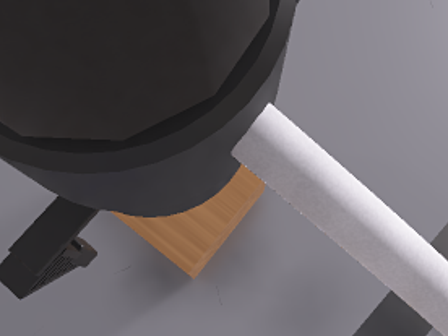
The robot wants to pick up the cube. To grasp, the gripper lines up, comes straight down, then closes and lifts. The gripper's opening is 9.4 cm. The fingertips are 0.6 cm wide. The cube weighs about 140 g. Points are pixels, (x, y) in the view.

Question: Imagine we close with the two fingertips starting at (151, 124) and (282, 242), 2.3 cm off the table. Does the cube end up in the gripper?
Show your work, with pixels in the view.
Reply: Way in: clear.
The fingers overlap it by 3.9 cm from their tips.
Width at the pads: 6.1 cm
Once gripped, the pads press on it head-on.
Weight: about 140 g
Center of mass: (182, 192), 1.6 cm horizontally from the middle of where it's gripped
The pads can hold that.
Answer: Yes.
